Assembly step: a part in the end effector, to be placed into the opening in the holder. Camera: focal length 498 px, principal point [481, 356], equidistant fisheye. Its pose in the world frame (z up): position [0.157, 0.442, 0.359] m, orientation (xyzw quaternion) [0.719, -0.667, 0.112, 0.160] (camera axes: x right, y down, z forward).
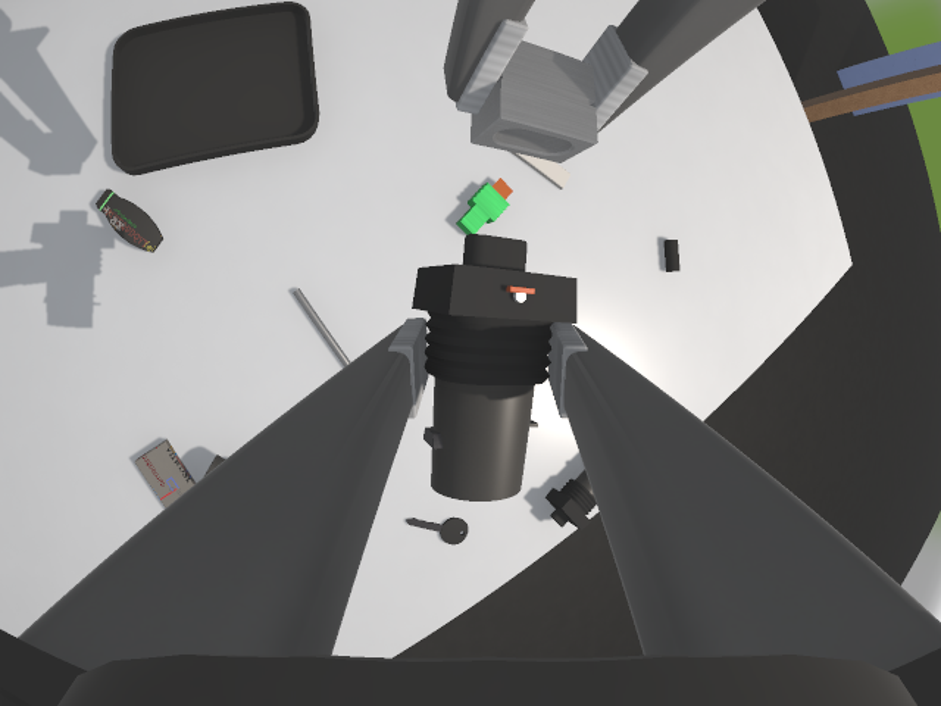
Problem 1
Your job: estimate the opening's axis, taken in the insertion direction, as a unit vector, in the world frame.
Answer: [1.00, 0.04, -0.07]
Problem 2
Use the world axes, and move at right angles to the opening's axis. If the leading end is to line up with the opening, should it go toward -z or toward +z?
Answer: +z
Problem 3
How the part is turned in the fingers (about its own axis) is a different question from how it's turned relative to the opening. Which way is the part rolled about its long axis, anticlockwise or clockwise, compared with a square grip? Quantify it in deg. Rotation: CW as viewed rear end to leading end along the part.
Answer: 24.7° clockwise
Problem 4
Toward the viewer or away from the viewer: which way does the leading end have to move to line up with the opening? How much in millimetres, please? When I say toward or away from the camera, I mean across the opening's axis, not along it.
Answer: 19.8 mm toward
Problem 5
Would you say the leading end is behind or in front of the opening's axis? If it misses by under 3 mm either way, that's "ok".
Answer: behind
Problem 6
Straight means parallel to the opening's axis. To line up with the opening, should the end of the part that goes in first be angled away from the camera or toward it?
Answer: away
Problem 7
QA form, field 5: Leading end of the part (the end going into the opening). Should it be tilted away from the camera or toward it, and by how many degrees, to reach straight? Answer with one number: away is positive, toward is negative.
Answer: 6.3°
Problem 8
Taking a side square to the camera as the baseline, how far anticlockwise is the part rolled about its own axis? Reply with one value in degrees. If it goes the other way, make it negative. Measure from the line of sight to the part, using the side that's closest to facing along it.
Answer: -25.2
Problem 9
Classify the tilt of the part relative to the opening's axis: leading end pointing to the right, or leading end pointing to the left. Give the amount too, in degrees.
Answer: 4.0° right
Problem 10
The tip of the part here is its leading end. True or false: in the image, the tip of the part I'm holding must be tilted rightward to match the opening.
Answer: False
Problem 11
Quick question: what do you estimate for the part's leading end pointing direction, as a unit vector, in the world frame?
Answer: [1.00, 0.03, 0.06]
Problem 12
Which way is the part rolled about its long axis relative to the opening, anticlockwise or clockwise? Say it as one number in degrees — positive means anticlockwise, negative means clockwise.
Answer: 0.8
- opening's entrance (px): [534, 143]
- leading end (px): [496, 238]
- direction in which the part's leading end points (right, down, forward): [0.08, -0.99, -0.12]
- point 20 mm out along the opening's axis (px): [534, 224]
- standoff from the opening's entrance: 18.6 mm
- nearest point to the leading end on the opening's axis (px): [534, 218]
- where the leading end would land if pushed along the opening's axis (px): [497, 172]
